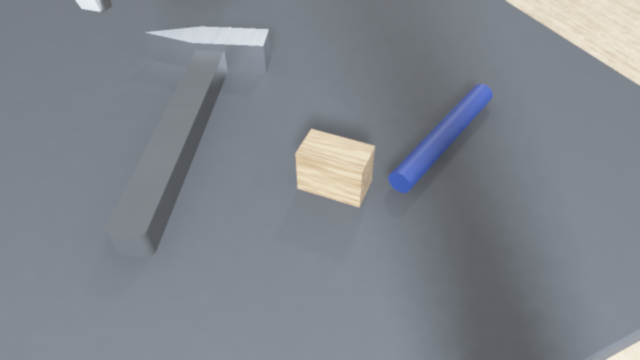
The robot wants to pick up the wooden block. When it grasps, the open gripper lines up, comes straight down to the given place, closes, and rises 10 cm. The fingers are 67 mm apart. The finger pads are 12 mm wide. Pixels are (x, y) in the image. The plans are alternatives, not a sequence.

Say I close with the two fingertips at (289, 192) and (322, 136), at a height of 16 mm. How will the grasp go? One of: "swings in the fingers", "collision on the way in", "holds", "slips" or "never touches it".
holds

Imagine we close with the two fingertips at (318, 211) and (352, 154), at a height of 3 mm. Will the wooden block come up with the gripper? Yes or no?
Yes

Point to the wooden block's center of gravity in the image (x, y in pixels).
(335, 167)

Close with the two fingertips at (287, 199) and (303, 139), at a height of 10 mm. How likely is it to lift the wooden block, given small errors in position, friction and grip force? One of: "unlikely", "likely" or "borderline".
unlikely

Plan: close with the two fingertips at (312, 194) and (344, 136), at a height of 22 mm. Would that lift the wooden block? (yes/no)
yes

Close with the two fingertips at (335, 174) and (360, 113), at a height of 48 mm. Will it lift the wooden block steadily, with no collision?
No

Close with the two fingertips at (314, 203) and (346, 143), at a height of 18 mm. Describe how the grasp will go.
It's held firmly, and lifts cleanly.

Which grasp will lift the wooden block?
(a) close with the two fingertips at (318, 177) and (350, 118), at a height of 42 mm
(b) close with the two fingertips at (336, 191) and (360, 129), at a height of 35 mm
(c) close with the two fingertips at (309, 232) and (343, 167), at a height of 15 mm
(b)

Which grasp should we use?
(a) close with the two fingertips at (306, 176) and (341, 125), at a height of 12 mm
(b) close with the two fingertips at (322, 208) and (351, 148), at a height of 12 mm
(b)
